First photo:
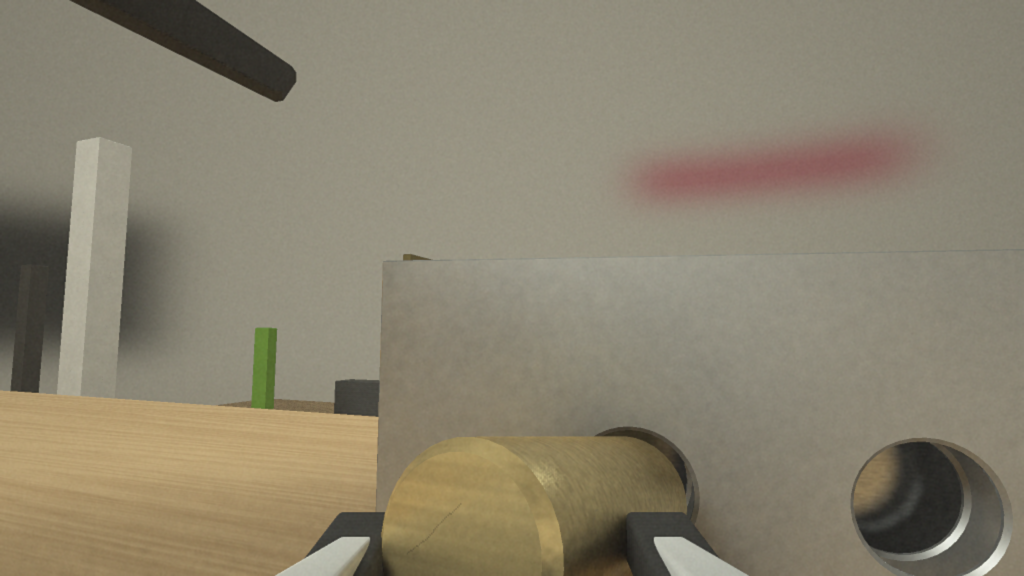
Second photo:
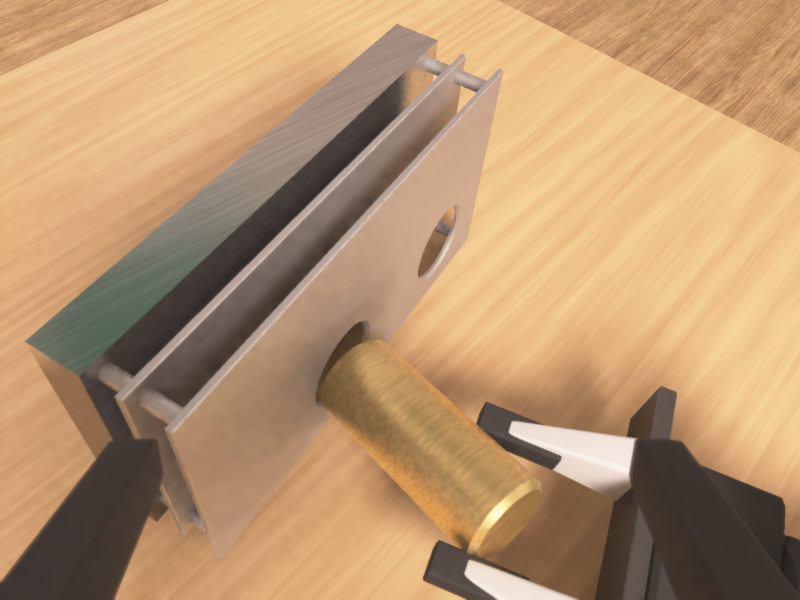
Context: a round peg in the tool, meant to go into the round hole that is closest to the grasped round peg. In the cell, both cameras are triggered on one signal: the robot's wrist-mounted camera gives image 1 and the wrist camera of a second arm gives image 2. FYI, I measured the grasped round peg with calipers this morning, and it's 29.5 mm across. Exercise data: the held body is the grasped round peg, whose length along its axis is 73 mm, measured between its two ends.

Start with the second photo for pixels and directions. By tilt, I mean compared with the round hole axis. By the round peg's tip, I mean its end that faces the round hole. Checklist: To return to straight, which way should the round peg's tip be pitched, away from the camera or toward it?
The tip should be pitched 17° toward the camera.
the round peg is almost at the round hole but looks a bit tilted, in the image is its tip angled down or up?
its tip is angled up.
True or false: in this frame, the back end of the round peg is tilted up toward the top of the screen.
False
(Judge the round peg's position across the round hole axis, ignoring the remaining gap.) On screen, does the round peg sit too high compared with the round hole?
No
